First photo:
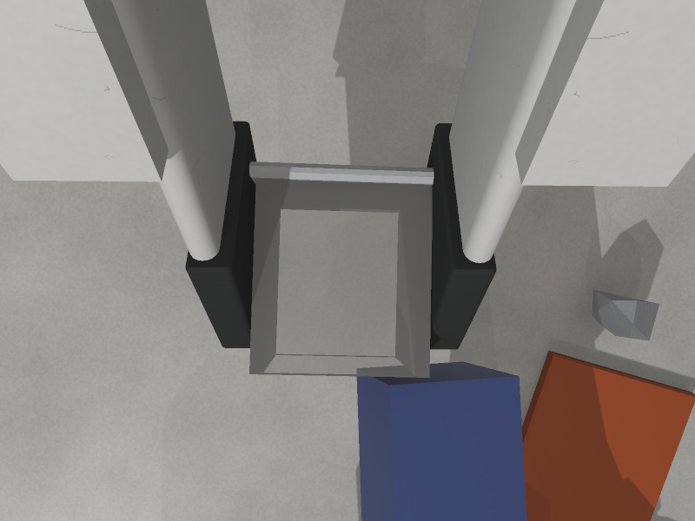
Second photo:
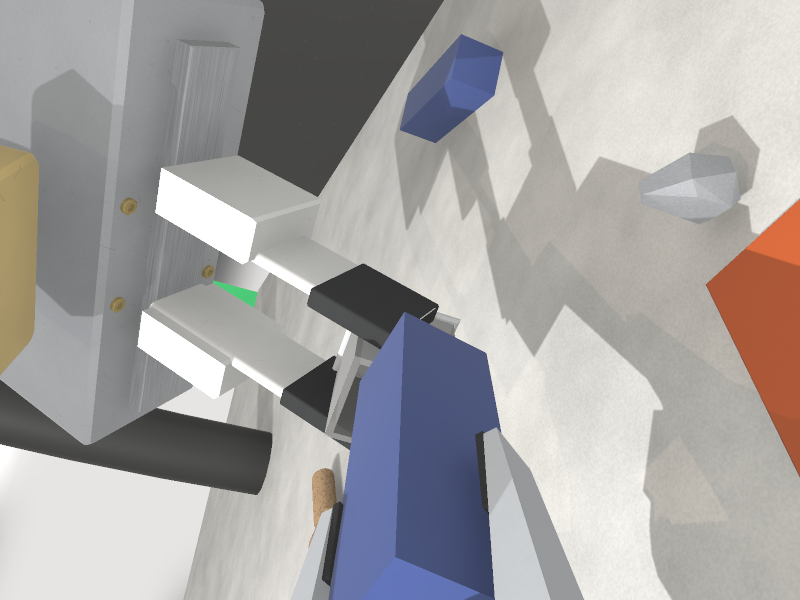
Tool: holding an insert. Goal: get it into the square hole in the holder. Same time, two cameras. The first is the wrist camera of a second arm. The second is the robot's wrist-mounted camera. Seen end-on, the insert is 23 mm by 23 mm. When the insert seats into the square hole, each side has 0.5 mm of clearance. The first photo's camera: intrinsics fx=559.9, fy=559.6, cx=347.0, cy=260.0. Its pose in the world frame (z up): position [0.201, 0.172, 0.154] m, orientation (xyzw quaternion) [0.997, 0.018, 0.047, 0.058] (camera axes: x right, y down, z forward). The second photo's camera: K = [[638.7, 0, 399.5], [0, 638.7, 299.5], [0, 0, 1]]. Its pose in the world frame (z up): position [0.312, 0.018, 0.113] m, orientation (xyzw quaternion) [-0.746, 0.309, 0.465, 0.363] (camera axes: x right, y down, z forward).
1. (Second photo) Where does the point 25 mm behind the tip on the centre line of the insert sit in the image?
[423, 430]
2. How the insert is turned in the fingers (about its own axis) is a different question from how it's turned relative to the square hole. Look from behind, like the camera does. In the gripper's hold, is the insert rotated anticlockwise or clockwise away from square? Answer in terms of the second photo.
It's rotated anticlockwise by 25.9 degrees.
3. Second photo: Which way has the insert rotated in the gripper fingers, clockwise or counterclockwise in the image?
Counterclockwise
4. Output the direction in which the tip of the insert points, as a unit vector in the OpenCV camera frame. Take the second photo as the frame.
[0.02, -0.44, 0.90]
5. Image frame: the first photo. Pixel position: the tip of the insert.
[430, 371]
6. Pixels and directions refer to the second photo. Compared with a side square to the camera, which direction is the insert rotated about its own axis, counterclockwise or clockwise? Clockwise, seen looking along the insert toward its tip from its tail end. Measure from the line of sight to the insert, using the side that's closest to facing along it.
Clockwise
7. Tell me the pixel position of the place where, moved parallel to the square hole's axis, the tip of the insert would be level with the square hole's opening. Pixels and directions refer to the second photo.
[422, 364]
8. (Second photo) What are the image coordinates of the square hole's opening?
[389, 412]
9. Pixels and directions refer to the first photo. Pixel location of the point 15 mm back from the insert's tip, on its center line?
[434, 454]
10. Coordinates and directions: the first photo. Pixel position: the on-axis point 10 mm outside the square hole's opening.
[336, 420]
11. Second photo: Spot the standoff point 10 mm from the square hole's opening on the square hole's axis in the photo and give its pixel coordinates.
[387, 438]
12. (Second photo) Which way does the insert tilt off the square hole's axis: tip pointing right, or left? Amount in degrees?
0.4° left
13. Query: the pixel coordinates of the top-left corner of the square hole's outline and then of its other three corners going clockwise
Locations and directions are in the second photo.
[359, 364], [448, 391], [416, 456], [333, 432]
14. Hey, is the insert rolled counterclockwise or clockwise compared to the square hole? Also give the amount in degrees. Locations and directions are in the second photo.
9.8° clockwise
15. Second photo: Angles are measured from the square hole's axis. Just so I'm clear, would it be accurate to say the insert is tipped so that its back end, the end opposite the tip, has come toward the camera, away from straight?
Yes
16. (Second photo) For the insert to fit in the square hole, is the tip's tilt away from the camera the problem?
Yes
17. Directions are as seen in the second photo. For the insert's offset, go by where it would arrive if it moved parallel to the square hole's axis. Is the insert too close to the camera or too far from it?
Too close
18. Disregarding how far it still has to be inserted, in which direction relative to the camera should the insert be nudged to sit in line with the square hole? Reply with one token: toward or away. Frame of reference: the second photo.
away
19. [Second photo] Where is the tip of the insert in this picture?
[422, 367]
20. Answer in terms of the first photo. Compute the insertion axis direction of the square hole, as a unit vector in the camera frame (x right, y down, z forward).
[0.03, -1.00, 0.05]
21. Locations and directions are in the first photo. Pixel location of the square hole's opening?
[337, 364]
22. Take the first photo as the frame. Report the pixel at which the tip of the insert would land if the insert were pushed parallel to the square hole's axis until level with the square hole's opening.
[431, 364]
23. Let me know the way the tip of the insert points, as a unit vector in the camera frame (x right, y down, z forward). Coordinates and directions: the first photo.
[-0.03, -1.00, 0.06]
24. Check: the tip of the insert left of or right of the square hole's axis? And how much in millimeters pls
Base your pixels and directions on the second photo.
8 mm right
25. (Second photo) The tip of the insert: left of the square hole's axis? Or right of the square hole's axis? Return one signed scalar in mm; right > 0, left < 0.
8
